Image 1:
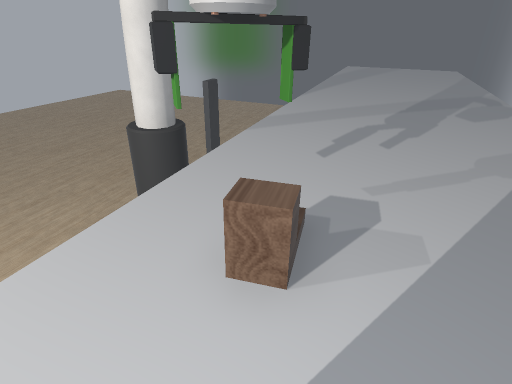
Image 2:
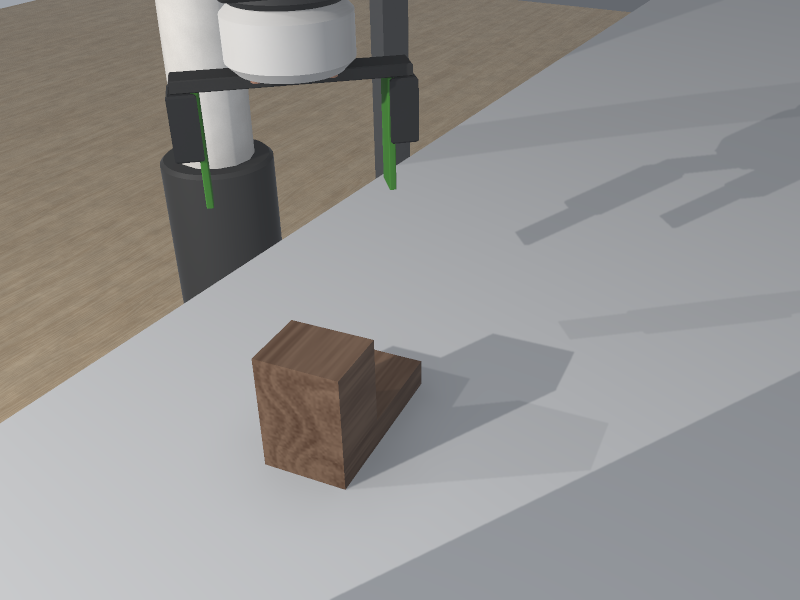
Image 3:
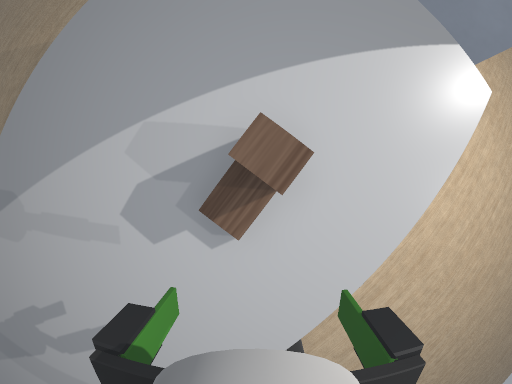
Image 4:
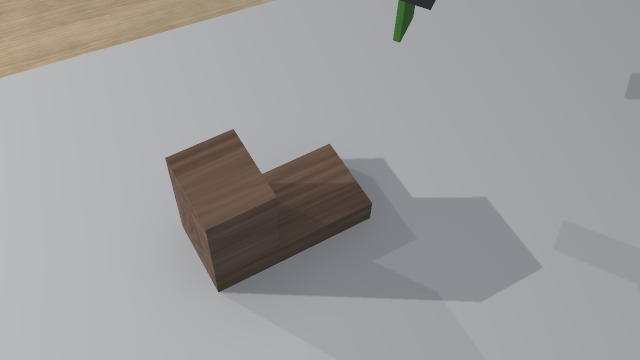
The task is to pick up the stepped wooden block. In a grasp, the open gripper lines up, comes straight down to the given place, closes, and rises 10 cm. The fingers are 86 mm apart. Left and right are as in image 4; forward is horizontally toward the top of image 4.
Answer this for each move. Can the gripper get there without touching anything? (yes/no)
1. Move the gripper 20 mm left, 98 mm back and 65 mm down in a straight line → no
